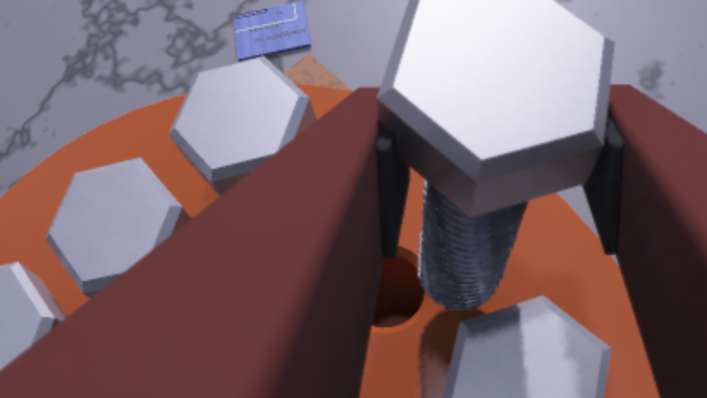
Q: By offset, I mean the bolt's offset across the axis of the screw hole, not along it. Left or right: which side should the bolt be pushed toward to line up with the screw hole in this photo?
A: left

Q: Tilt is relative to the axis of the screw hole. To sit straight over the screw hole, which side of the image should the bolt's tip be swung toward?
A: Right

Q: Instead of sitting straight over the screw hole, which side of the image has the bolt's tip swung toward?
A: Left
